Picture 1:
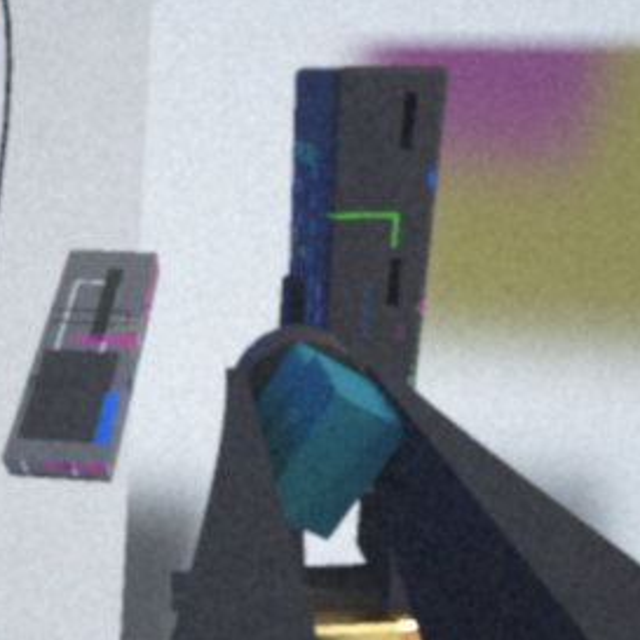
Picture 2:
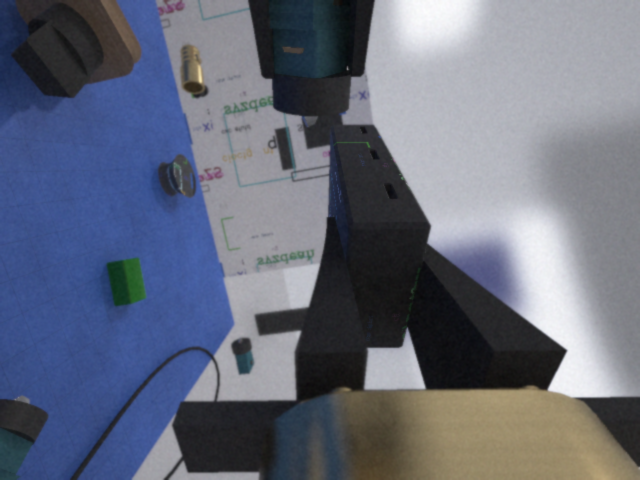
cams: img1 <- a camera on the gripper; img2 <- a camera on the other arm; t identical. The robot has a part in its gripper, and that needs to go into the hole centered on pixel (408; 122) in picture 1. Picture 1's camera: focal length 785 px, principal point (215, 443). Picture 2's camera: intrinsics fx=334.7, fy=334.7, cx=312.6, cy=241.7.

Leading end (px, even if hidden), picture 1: (287, 374)
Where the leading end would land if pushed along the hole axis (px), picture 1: (277, 350)
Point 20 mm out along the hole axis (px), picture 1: (438, 129)
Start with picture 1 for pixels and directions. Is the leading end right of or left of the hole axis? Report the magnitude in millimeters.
25.5 mm left
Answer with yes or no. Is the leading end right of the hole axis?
No
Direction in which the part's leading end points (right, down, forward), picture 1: [-0.08, -0.43, 0.90]
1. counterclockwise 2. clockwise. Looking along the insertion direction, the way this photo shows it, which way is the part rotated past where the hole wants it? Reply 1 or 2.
2
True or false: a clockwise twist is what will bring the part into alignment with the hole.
False
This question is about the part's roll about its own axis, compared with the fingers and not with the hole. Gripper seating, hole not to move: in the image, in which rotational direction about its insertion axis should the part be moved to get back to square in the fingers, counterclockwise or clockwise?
Counterclockwise
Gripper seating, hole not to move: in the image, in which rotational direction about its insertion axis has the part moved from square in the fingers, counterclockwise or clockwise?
Clockwise
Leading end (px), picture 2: (310, 125)
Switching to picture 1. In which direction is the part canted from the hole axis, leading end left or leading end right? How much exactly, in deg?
1° left
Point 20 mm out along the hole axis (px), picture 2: (367, 85)
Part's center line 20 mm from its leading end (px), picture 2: (311, 59)
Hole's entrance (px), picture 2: (363, 129)
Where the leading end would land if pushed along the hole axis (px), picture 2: (311, 169)
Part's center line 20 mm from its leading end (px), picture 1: (304, 410)
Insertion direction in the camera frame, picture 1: [-0.06, -0.43, 0.90]
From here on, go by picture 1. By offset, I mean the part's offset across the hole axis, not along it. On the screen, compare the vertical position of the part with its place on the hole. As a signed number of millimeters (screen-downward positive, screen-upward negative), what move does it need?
-48.6 mm
